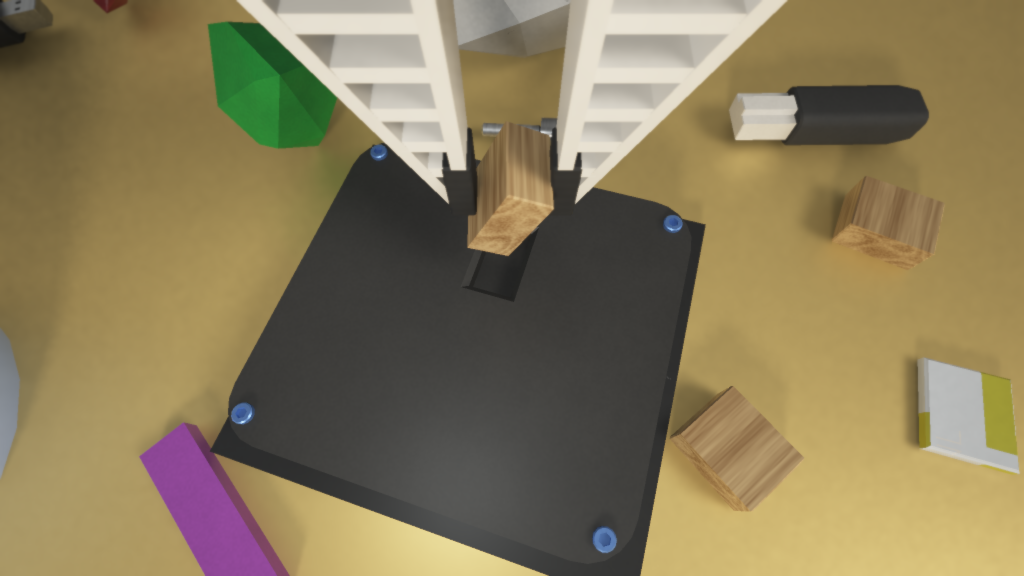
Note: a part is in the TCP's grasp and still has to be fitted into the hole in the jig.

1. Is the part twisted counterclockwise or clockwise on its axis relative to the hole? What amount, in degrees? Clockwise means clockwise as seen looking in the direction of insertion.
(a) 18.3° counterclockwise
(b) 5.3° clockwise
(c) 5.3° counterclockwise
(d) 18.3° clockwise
a
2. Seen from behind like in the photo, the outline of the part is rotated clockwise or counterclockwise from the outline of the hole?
counterclockwise
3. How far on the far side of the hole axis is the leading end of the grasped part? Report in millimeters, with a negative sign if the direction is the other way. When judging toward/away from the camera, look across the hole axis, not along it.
2
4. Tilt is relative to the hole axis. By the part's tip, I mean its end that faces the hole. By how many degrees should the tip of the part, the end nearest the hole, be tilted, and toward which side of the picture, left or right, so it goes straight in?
26.6° to the right
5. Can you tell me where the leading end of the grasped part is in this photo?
(488, 218)
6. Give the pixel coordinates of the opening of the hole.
(500, 256)
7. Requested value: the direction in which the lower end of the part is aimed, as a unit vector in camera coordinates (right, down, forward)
[-0.42, 0.37, 0.83]
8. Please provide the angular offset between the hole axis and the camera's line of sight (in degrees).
27.5
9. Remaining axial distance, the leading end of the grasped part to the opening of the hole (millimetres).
15 mm
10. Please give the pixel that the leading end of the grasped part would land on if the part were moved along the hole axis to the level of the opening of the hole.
(492, 250)
